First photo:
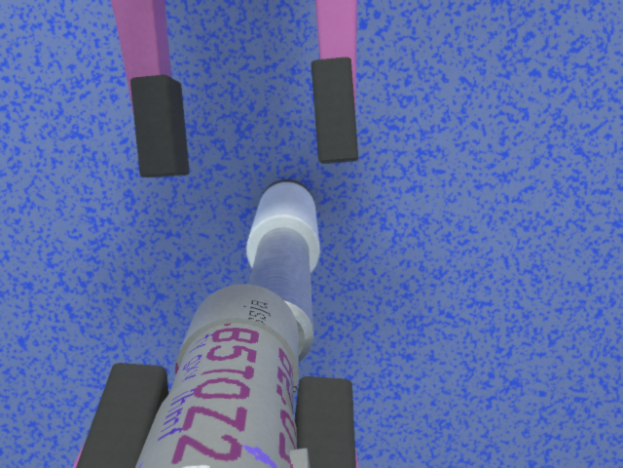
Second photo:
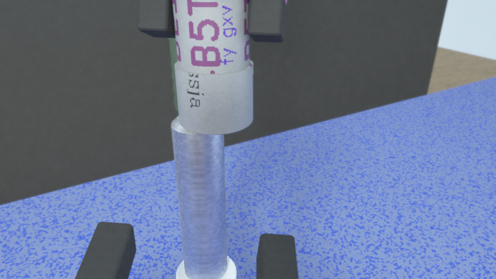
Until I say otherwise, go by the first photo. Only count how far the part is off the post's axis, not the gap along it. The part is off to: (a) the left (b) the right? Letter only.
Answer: a
